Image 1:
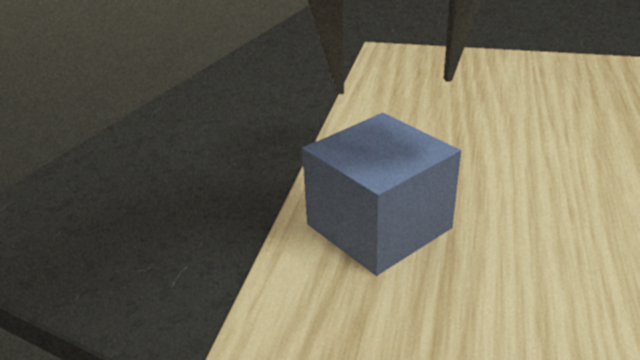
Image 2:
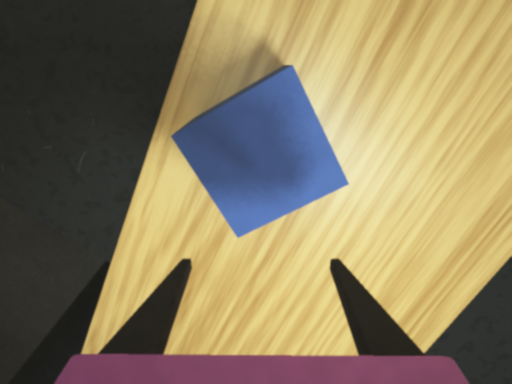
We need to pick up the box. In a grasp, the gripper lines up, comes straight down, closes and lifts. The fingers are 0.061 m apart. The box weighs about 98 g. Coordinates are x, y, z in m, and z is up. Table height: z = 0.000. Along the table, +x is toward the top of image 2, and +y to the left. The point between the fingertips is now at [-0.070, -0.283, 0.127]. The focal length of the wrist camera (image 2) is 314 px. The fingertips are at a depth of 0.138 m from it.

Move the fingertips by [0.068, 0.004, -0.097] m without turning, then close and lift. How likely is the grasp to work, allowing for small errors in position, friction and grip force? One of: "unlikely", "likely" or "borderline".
unlikely

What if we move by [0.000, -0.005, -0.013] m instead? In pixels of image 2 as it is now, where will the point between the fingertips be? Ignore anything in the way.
[270, 247]

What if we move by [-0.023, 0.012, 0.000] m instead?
[235, 305]

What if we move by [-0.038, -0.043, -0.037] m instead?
[332, 281]

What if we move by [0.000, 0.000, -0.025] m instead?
[260, 236]

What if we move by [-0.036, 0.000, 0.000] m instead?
[260, 326]

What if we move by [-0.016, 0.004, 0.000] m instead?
[252, 293]

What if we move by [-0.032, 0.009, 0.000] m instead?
[242, 320]

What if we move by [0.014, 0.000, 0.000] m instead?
[260, 234]
